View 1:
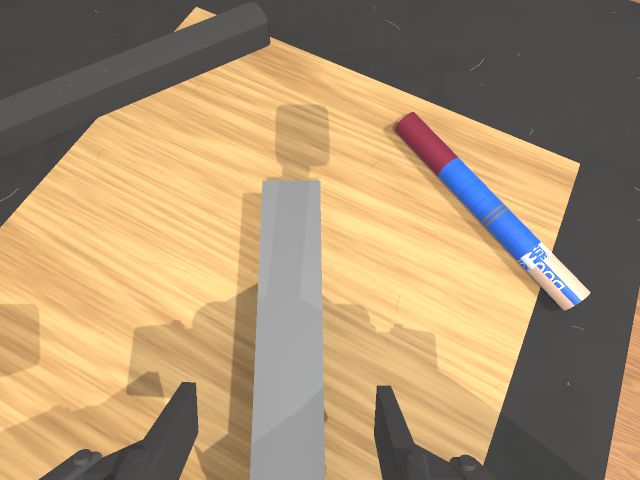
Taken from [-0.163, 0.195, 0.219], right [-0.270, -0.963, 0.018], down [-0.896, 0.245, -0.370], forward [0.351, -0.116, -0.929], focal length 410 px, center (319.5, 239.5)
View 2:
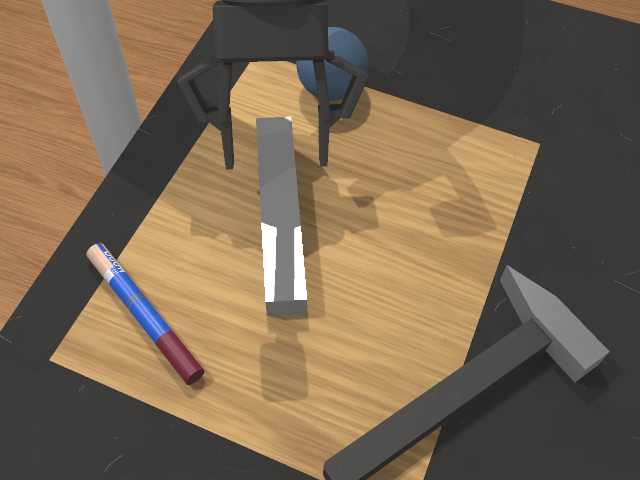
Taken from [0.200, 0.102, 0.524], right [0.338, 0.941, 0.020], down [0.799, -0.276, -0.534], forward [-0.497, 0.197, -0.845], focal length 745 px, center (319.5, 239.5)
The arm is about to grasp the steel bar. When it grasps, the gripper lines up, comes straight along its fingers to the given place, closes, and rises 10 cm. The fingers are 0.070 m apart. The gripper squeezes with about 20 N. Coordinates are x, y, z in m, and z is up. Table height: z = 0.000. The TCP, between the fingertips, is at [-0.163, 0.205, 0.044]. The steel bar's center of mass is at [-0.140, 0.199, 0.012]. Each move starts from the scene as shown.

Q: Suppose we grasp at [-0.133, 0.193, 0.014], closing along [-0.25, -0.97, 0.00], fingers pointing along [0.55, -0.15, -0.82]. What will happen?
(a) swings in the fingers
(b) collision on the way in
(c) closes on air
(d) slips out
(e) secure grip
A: e

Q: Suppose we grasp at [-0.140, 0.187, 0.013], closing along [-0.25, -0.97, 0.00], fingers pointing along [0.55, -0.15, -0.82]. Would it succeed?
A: Yes.

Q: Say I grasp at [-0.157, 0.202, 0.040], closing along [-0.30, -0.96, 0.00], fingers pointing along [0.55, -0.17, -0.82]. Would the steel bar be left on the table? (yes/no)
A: yes

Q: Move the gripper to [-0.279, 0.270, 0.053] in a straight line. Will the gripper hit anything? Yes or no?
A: Yes

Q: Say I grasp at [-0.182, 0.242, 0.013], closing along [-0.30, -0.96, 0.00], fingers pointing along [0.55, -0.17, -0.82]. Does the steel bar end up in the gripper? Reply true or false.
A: false

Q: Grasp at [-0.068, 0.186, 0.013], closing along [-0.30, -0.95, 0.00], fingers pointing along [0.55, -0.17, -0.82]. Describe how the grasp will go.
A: It swings in the fingers, since they grip too far from its center of mass.

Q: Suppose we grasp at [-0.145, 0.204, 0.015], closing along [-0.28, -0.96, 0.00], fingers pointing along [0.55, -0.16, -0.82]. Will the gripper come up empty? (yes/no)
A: no

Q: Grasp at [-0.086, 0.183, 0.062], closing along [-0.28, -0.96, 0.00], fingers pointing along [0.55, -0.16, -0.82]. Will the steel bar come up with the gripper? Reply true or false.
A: false

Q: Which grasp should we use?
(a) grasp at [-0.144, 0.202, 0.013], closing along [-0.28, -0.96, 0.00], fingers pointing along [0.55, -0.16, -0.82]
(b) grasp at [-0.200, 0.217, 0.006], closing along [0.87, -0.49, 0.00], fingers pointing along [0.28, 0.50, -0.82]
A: (a)

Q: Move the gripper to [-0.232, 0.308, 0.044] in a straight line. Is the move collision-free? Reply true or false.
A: false

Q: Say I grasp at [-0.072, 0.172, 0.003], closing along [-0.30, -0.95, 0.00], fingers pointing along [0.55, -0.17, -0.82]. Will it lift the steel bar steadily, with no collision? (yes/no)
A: no

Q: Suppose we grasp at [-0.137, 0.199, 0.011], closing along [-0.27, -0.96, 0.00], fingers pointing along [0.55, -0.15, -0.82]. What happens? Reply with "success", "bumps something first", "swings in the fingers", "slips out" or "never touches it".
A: success
